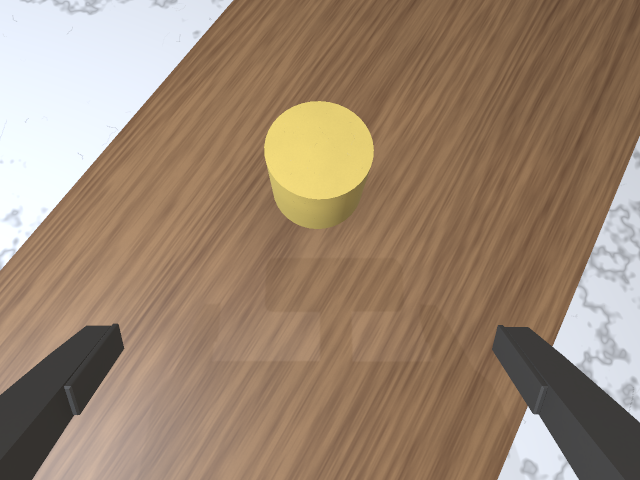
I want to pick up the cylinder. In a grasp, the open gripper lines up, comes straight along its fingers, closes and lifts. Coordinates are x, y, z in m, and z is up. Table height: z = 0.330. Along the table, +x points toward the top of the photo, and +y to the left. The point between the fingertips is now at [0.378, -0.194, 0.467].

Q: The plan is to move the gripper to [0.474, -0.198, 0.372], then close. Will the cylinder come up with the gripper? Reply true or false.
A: true

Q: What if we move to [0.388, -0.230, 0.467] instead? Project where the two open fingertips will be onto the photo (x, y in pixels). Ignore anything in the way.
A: [250, 302] and [608, 303]

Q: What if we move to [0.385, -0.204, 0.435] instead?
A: [191, 319] and [478, 320]

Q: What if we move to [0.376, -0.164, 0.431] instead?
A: [85, 343] and [373, 344]

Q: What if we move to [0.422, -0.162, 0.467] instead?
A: [39, 191] and [379, 195]

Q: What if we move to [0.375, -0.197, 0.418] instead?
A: [185, 347] and [448, 348]
